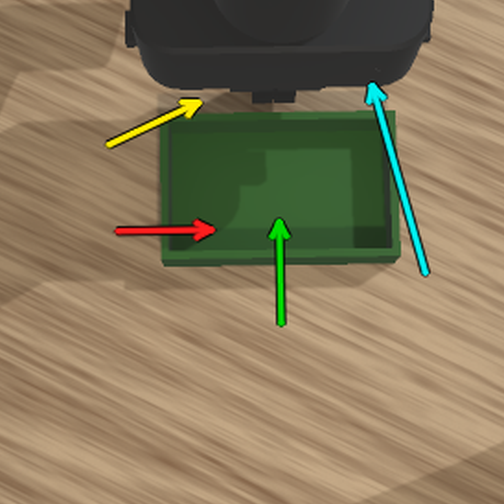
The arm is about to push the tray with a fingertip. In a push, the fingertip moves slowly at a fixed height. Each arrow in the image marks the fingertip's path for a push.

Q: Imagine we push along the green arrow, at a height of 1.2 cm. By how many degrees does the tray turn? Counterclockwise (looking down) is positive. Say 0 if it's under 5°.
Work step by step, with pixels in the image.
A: The push goes from (281, 323) to (279, 222).
In the image, it goes mostly up.
The center of mass is at (278, 191).
The push's line passes through the center of mass.
Pushing up, through the center of mass, slides it with almost no turn.
Answer: 0
